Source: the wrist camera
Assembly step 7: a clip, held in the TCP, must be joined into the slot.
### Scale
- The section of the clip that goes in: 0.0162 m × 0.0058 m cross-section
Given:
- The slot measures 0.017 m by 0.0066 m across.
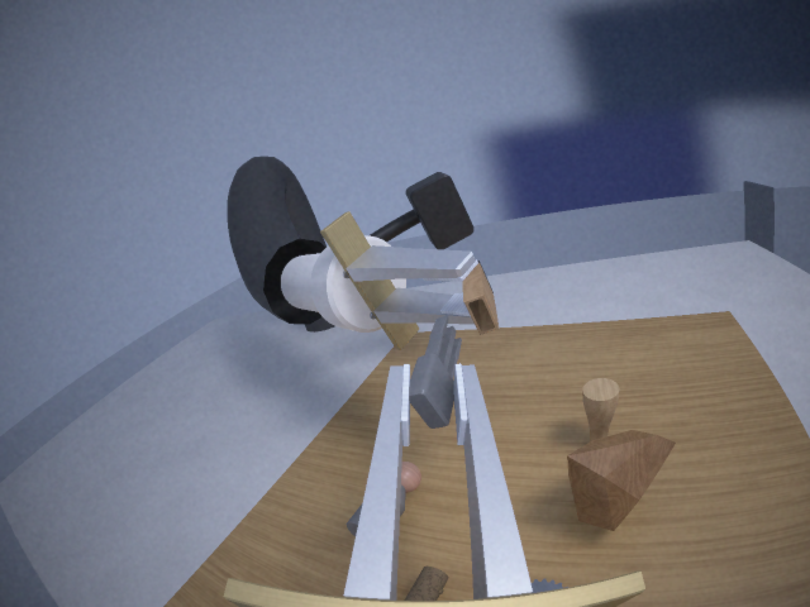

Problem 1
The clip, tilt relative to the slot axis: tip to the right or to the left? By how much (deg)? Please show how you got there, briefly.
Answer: Tip at x=449, y=329
30 mm back along its center line: x=436, y=377
If it were straight, that would be at x=448, y=377
The difference has a component of 11.4 px to the left
At about 2.63 px/mm, that's 11.4 / 2.63 = 4.3 mm
Its rear end leans asin(4.3 / 30) = 8° that way, so its tip points to the right
Answer: right, 8 deg

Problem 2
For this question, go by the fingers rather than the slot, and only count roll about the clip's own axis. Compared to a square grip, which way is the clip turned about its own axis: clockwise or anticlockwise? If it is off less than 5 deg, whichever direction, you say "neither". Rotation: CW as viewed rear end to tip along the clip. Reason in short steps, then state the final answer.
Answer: Across its tip, its midline runs from x=443, y=331 to x=454, y=327
Square in the fingers, that would run from x=442, y=328 to x=455, y=330
So it's rolled about 29° anticlockwise
Answer: anticlockwise

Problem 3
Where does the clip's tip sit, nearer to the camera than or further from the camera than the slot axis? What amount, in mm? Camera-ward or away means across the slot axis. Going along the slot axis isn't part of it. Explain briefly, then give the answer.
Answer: Tip at x=449, y=329, slot at x=481, y=315
Gap along the axis ≈ 1.0 mm
Pushed straight in, it lands at x=449, y=328
Its miss has a component of 11.0 px further from the camera
Scale that way ≈ 1.84 px/mm
Offset = 11.0 / 1.84 = 6.0 mm
Answer: further, 6.0 mm

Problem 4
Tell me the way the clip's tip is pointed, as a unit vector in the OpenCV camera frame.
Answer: [0.25, -0.55, 0.80]
